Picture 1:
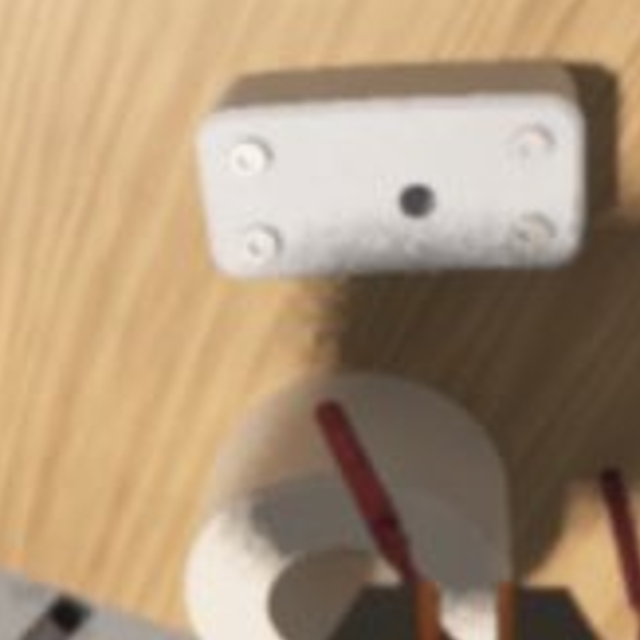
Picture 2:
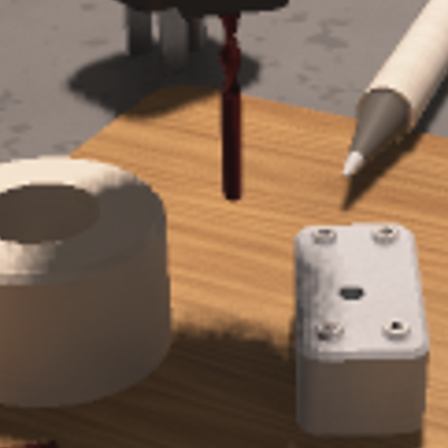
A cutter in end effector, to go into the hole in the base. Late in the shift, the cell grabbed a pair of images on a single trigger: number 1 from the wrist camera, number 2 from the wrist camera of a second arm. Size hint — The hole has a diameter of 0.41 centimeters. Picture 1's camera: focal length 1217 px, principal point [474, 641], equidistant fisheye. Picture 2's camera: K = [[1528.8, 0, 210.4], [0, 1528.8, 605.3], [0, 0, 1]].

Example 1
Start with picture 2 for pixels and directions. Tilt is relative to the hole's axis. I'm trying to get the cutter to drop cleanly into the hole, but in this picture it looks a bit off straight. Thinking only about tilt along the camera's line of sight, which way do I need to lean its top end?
Away from the camera
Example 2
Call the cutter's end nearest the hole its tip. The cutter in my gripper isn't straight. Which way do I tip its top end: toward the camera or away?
Away from the camera.
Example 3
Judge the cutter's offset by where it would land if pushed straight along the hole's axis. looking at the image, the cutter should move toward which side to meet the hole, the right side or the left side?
the right side
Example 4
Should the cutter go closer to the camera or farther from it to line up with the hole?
Closer
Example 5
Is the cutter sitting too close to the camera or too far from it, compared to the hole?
Too far
